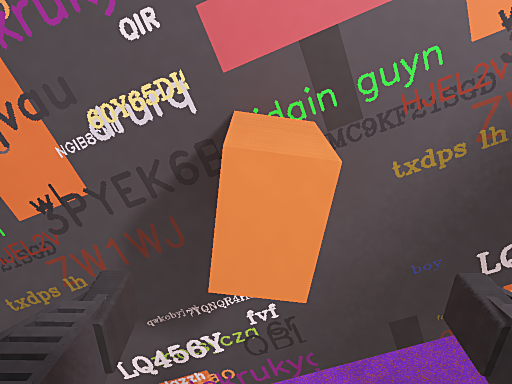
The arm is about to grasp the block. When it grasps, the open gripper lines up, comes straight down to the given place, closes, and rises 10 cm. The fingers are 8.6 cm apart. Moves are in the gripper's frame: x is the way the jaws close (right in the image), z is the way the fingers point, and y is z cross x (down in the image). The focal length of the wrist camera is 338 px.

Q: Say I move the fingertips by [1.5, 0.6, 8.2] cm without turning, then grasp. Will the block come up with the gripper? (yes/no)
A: yes

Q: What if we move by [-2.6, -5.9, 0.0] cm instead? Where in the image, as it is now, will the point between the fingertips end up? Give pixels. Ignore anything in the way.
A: [177, 65]

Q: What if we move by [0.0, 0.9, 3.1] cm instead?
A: [282, 257]

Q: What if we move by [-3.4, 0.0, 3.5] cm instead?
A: [190, 228]

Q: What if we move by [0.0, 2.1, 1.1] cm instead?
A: [286, 322]
